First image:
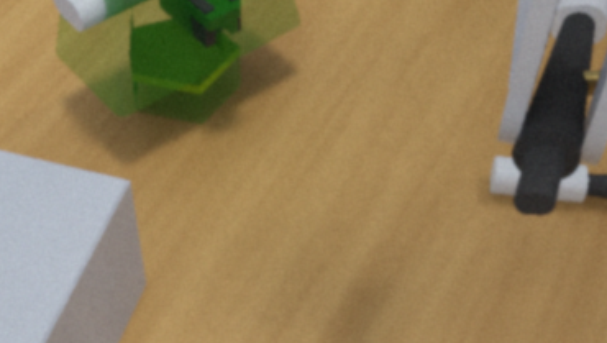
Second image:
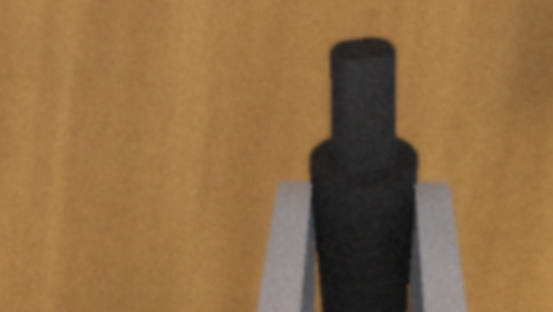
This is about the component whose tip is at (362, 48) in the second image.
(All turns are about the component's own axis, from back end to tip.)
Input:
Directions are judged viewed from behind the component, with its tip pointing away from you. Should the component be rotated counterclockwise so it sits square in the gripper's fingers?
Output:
Yes
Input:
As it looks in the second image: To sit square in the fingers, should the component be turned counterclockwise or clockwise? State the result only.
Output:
Clockwise
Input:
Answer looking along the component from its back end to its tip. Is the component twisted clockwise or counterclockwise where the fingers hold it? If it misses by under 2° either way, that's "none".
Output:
Clockwise
